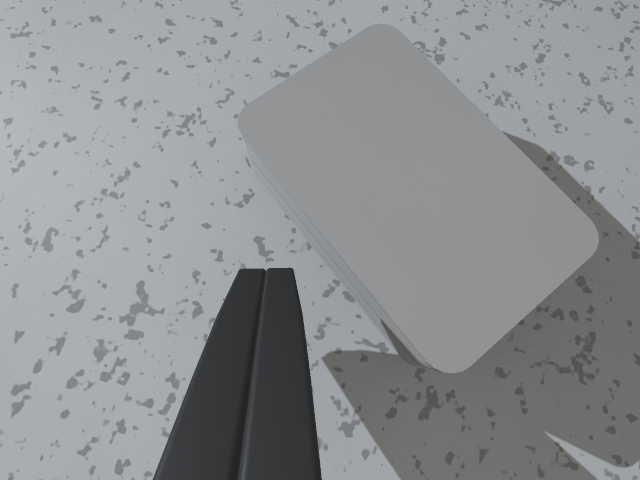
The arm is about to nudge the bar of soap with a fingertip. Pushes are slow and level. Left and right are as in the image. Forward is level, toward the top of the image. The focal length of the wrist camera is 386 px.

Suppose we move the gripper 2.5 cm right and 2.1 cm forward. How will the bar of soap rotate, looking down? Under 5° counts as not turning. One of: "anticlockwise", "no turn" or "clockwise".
no turn
